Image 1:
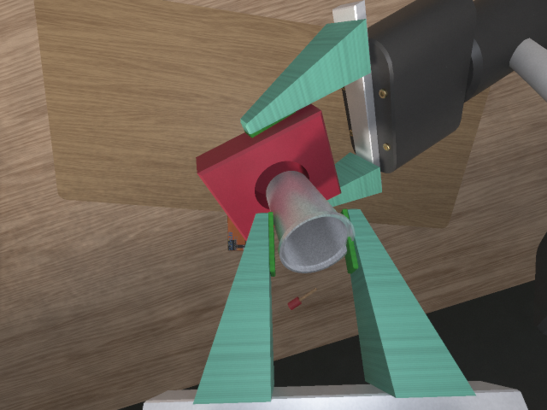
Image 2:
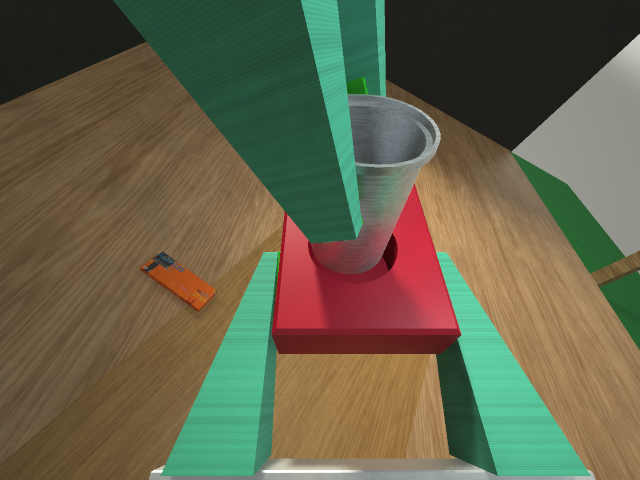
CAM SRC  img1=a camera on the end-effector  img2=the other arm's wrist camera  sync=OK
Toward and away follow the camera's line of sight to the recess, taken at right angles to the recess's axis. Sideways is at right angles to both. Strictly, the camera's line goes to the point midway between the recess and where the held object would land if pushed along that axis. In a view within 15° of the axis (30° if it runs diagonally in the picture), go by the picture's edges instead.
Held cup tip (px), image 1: (288, 191)
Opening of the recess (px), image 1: (282, 187)
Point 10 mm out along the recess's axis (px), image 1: (288, 197)
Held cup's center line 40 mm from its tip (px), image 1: (314, 240)
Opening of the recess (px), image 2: (352, 244)
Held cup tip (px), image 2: (347, 244)
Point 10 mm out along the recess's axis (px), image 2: (355, 226)
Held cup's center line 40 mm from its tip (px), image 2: (365, 139)
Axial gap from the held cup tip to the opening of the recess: 2.3 mm
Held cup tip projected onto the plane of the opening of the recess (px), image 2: (346, 248)
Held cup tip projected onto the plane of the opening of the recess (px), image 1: (286, 188)
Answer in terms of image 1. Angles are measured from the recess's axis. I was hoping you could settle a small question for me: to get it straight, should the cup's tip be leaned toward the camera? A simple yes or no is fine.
Yes
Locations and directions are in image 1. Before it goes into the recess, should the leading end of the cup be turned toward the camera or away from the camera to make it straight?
toward
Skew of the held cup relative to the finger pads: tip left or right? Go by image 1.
Left
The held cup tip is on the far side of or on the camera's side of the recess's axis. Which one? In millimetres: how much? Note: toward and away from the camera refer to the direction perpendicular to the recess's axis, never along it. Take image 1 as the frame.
Far side, 2.3 mm
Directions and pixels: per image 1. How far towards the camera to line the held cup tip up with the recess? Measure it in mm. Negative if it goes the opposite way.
+2.3
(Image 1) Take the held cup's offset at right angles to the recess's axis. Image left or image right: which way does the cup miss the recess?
Image right
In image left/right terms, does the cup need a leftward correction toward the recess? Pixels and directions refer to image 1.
Yes
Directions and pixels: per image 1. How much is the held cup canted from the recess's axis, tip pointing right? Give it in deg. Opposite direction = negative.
+2
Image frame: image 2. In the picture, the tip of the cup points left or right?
left
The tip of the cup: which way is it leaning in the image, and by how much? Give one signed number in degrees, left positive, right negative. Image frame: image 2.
2°
